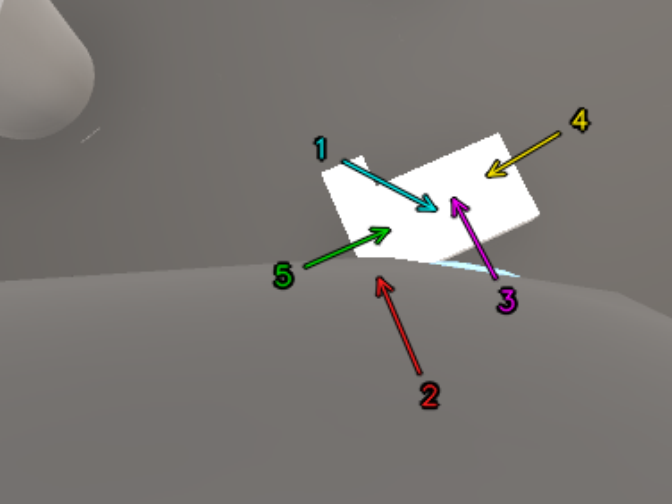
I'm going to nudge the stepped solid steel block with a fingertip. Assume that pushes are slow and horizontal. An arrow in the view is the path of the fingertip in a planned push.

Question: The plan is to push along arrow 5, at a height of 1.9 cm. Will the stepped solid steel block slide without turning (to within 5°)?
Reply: Yes.
